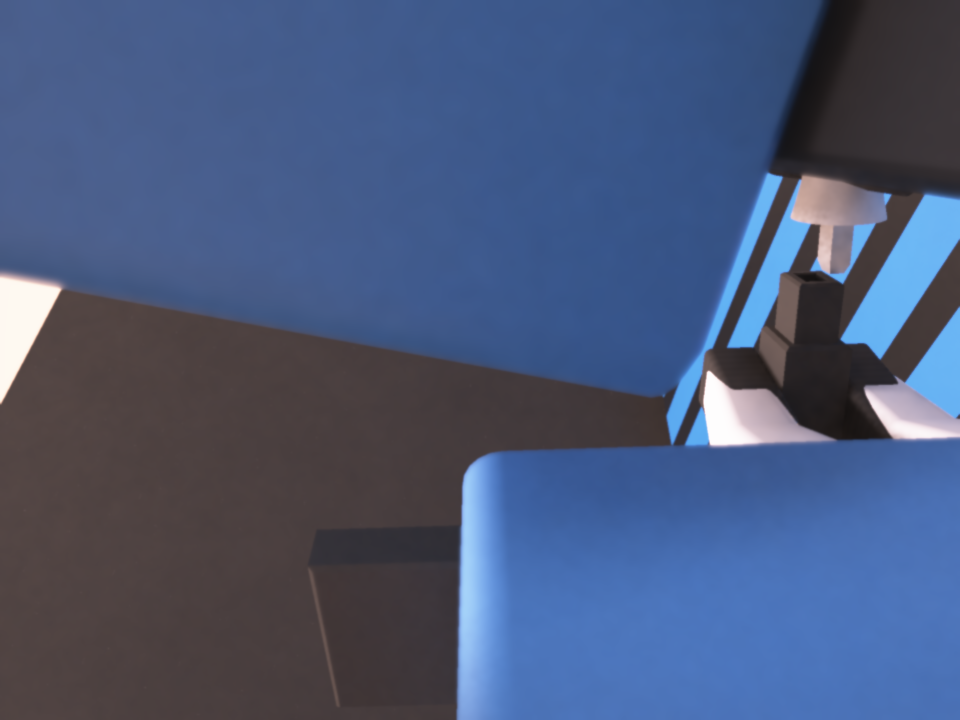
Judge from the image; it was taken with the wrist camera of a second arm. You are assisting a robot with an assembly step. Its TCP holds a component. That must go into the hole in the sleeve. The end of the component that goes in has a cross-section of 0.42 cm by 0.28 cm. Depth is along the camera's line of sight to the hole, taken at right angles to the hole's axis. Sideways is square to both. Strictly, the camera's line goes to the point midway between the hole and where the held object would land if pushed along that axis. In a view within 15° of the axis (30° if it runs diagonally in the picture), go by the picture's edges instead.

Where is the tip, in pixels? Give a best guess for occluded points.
(832, 271)
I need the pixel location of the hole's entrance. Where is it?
(811, 276)
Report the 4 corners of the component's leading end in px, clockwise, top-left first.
(821, 269), (835, 268), (843, 273), (830, 274)
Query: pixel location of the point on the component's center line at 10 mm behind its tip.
(839, 198)
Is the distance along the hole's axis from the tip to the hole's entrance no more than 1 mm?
yes
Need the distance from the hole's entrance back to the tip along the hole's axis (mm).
0.7
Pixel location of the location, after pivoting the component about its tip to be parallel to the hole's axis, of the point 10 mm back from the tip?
(841, 198)
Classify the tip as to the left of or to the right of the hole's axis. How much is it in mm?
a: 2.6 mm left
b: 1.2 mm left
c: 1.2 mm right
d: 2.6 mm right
d
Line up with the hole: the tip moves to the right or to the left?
left
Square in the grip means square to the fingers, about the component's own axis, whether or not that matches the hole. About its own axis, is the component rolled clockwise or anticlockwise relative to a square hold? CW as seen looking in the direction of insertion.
clockwise
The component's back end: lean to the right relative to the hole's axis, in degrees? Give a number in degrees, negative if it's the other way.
-1
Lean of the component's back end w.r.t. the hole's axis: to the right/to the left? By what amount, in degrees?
1 degree left
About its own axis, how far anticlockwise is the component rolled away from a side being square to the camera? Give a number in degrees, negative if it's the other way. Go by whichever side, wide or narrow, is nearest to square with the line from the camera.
23
